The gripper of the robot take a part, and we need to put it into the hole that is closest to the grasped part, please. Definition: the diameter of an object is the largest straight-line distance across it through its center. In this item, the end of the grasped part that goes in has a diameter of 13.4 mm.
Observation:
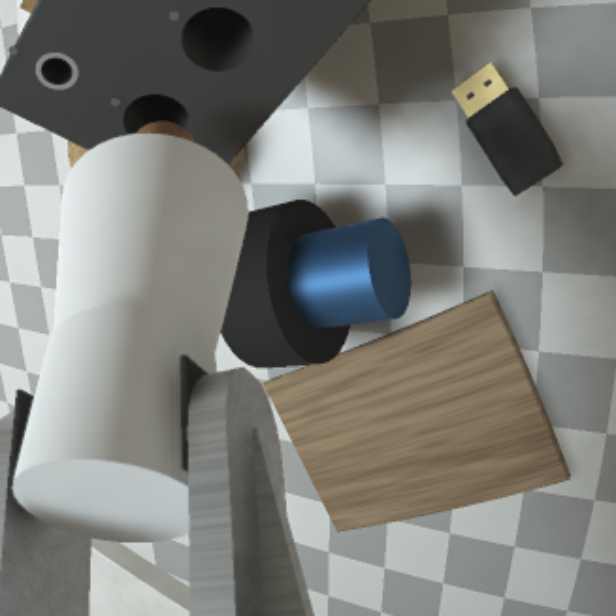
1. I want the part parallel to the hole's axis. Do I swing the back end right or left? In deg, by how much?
right, 1°

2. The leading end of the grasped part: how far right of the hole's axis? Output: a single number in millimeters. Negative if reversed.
2

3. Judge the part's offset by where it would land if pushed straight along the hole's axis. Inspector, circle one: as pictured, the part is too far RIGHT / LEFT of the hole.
Right

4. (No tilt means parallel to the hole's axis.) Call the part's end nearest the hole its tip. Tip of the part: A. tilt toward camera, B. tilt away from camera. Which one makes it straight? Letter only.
A

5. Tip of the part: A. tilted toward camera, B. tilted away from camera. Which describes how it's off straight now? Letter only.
B

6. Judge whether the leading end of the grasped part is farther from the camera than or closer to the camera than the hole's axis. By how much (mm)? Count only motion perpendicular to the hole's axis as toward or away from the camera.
closer, 1 mm
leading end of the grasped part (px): (163, 147)
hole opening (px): (156, 122)
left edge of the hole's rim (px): (123, 118)
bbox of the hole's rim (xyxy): [123, 94, 190, 149]
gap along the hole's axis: 10 mm
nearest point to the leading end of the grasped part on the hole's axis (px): (152, 151)
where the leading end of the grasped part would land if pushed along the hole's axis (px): (167, 118)
